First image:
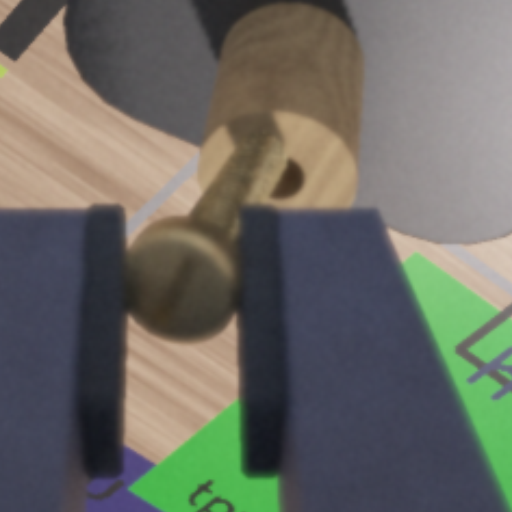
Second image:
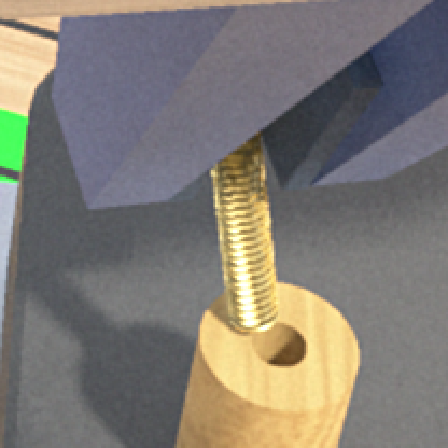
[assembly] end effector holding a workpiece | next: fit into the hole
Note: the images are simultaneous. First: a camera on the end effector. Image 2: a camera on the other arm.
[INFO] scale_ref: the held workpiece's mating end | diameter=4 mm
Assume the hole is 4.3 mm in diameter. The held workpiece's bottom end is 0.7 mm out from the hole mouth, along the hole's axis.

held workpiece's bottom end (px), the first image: (261, 155)
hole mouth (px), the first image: (276, 177)
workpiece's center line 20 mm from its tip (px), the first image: (193, 263)
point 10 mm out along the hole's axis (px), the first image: (264, 262)
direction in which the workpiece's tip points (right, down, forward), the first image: [0.27, -0.27, 0.92]
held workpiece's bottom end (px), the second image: (254, 317)
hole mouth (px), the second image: (279, 344)
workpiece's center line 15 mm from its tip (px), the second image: (236, 153)
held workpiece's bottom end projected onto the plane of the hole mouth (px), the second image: (252, 323)
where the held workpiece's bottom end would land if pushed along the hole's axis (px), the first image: (262, 150)

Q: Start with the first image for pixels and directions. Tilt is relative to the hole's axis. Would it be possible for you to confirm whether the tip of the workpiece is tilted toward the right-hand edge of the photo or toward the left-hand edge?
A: It is tilted toward the right-hand edge.

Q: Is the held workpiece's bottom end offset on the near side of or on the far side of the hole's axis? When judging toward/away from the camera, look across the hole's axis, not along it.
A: near side

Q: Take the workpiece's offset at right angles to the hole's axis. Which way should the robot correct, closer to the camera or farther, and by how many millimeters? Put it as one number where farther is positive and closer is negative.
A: +2 mm

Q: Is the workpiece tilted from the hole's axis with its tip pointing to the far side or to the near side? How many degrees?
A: far side, 15°

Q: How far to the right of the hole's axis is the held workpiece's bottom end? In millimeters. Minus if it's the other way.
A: -1

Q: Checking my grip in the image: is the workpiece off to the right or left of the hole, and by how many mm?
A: Left, 1 mm

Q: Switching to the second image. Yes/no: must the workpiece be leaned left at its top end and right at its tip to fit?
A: no

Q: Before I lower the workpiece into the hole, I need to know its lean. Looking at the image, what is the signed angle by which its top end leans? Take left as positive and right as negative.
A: 15°

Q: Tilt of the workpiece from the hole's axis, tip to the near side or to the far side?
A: near side
